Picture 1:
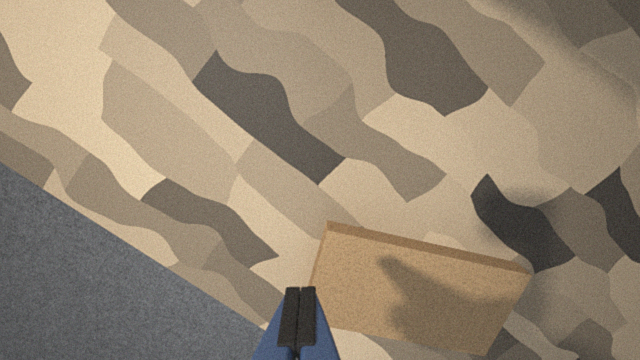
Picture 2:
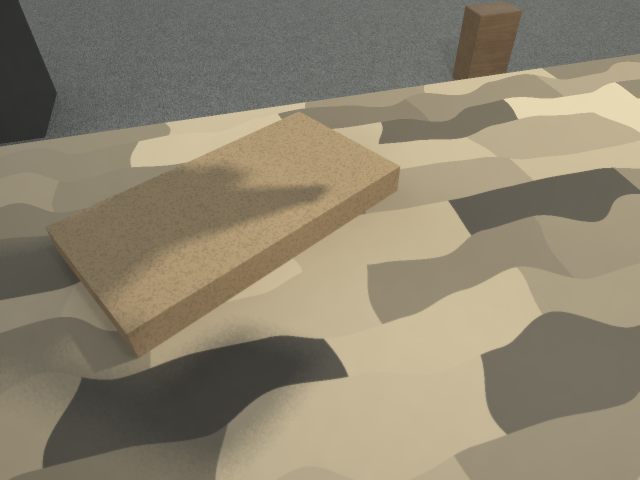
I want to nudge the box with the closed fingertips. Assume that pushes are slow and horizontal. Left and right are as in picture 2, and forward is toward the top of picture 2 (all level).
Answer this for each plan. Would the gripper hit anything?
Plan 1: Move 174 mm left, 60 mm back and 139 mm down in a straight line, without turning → Yes
